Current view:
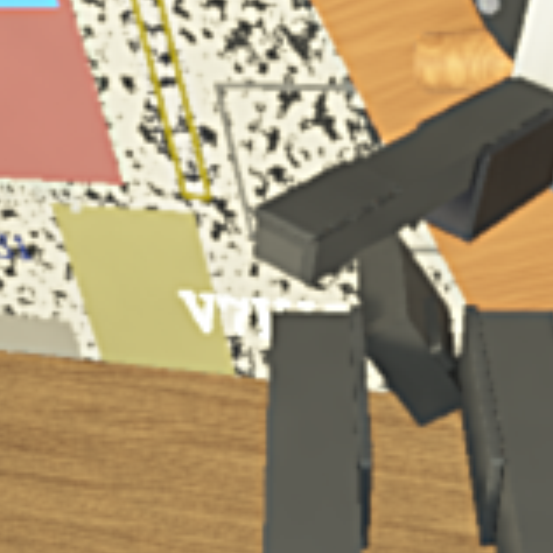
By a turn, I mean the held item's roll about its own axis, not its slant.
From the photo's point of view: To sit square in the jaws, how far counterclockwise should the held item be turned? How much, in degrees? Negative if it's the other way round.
-32
